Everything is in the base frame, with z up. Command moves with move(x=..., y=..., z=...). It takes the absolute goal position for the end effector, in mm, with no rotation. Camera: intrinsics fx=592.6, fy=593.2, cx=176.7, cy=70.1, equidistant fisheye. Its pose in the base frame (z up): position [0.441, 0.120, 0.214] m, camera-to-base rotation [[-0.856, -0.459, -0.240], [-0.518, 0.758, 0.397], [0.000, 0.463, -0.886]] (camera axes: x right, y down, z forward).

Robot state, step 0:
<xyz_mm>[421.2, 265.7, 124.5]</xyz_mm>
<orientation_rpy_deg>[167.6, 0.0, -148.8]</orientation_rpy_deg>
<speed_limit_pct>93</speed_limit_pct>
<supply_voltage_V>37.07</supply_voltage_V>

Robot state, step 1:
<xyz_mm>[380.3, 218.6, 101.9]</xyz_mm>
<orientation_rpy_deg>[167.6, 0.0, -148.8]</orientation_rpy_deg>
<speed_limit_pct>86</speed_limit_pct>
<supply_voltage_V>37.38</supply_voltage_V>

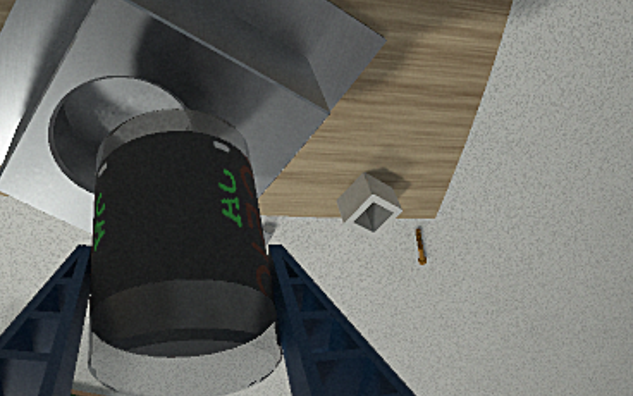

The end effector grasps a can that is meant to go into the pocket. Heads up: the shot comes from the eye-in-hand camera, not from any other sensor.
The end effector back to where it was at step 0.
move(x=421.2, y=265.7, z=124.5)
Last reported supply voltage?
37.38 V
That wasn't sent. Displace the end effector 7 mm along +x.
move(x=387.3, y=218.6, z=101.9)
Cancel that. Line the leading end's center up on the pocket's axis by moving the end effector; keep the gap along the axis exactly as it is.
move(x=391.3, y=234.2, z=101.9)
